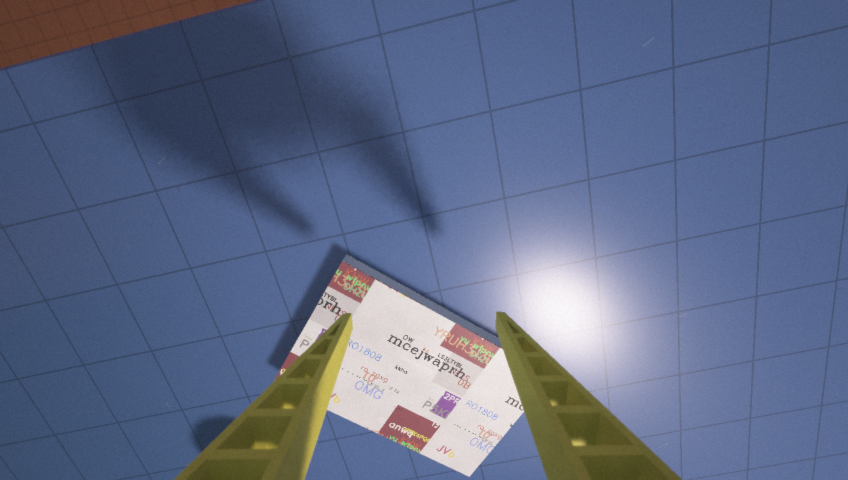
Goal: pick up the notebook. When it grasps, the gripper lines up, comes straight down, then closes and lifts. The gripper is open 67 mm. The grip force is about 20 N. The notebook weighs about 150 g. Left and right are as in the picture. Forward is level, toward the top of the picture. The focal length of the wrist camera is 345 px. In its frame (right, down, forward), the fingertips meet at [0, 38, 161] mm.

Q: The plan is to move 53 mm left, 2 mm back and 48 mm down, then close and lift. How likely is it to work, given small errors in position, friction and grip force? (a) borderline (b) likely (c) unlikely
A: c
